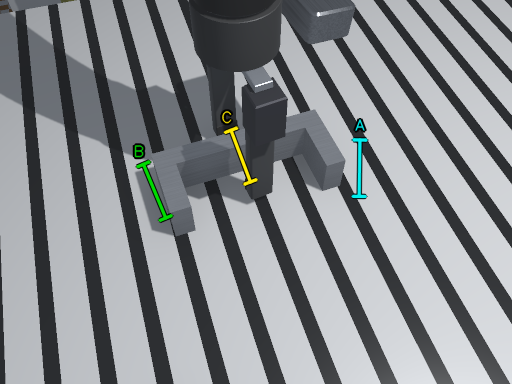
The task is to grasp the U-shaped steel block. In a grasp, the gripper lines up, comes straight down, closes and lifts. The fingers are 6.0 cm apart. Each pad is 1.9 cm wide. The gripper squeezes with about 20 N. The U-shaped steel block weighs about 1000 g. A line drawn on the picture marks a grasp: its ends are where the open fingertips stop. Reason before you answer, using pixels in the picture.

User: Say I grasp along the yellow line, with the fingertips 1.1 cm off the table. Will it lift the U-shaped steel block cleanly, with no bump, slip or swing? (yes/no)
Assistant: Open fingertips: (231, 130) and (250, 181)
Way in: clear.
The fingers overlap it by 2.3 cm from their tips.
Width at the pads: 1.6 cm
Once gripped, the pads press on it head-on.
Weight: about 1000 g
Center of mass: (243, 161), 1.0 cm horizontally from the middle of where it's gripped
The pads can hold that.
Answer: yes
